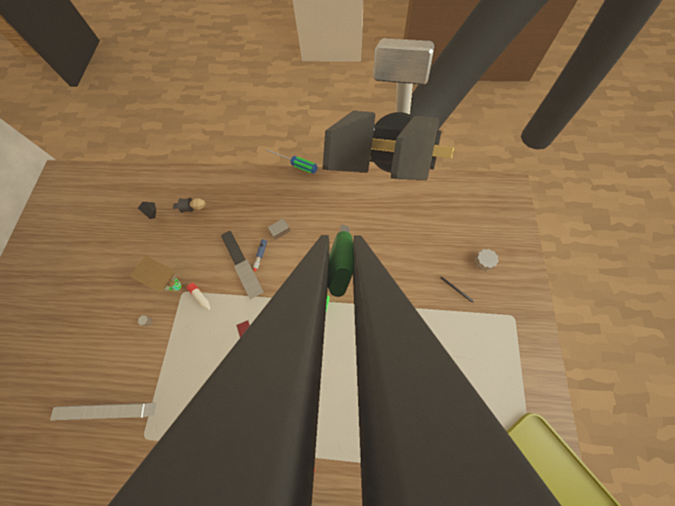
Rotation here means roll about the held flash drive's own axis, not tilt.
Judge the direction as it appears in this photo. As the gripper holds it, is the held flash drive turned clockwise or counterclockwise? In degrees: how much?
clockwise, 18.3°
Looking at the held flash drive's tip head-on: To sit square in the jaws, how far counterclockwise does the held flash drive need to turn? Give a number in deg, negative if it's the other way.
-18.3
